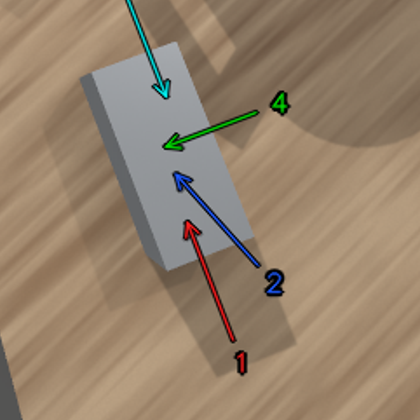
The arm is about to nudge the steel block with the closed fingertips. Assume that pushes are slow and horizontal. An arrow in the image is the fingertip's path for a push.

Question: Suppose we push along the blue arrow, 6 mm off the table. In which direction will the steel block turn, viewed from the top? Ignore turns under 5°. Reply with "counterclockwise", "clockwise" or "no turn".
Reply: no turn
